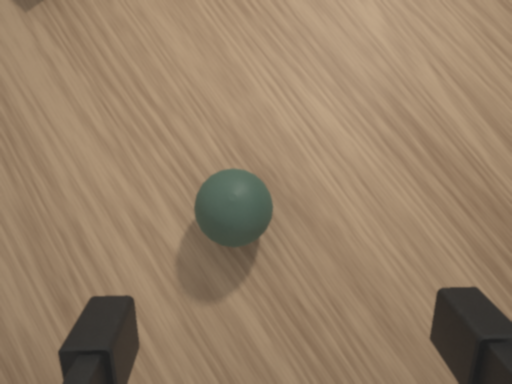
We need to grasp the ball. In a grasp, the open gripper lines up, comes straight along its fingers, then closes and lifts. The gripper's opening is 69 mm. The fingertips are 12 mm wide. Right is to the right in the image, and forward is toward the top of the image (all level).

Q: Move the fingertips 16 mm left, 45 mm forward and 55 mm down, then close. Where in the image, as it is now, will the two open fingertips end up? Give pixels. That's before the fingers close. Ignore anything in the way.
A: [140, 198] and [318, 195]

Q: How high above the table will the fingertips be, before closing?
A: 21 mm

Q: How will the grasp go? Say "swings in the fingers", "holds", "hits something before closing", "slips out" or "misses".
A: holds

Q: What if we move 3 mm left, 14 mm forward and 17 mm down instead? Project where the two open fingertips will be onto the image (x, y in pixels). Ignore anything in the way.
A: [146, 268] and [390, 262]

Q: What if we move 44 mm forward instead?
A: [151, 145] and [412, 142]

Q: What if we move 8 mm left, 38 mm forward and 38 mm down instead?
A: [151, 202] and [350, 199]

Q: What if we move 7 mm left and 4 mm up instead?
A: [101, 323] and [410, 314]

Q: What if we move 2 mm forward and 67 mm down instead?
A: [180, 313] and [357, 309]

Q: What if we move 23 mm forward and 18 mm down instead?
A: [159, 237] and [396, 233]
